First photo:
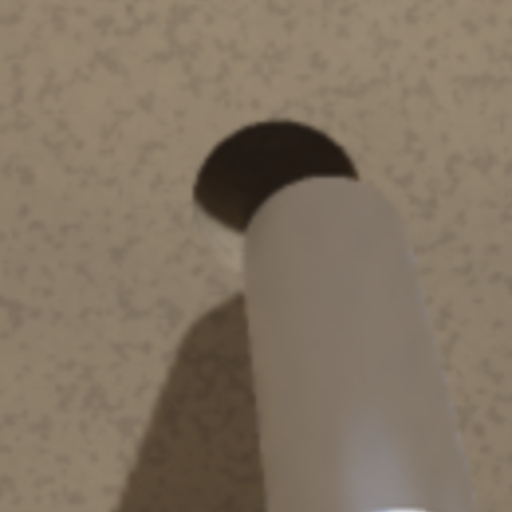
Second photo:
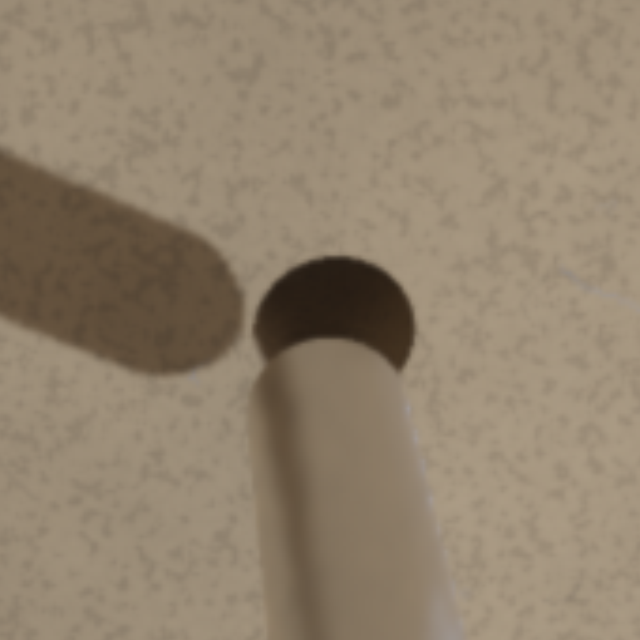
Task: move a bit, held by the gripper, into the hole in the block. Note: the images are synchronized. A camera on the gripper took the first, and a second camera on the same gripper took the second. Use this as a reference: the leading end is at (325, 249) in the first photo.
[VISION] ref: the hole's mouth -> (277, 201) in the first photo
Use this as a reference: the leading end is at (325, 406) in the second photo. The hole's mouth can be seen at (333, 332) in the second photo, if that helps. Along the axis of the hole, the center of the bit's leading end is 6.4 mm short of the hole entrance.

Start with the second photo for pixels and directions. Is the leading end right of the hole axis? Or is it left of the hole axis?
left
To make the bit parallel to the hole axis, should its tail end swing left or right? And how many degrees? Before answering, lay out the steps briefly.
Leading end at (325, 406)
20 mm back along its center line: (349, 546)
If it were straight, that would be at (356, 542)
The difference has a component of 7.6 px left
At about 17.31 px/mm, that's 7.6 / 17.31 = 0.4 mm
Its tail end leans asin(0.4 / 20) = 1° that way, so its leading end points right
Answer: 1° right
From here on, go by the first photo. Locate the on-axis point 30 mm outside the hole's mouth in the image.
(298, 398)
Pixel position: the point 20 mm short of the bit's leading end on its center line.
(350, 389)
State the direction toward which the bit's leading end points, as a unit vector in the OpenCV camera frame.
[-0.01, -0.44, 0.90]
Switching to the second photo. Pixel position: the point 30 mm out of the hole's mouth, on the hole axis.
(382, 527)
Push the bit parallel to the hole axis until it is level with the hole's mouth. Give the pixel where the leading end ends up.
(317, 369)
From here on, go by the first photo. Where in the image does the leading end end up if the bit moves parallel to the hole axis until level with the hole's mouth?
(319, 212)
